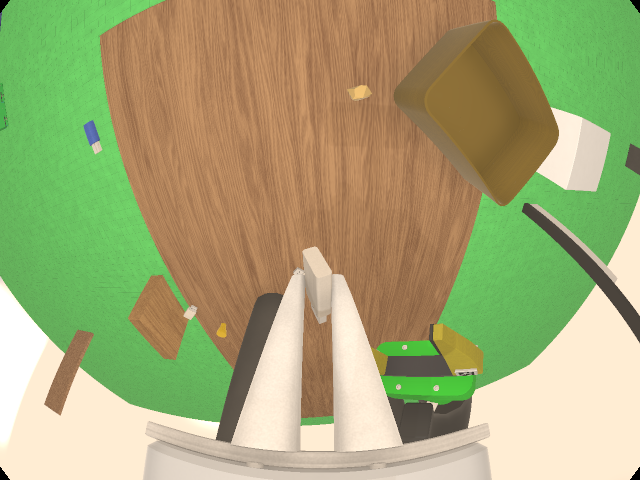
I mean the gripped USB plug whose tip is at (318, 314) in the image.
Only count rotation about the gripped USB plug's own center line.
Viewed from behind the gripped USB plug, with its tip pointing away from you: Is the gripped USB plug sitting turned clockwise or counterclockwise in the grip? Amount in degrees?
Counterclockwise, 23°
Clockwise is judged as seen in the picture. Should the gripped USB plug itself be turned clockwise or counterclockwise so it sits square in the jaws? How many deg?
Clockwise, 23°
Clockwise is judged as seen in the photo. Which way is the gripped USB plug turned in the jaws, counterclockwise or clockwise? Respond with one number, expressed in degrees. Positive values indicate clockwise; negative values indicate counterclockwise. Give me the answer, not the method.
-23
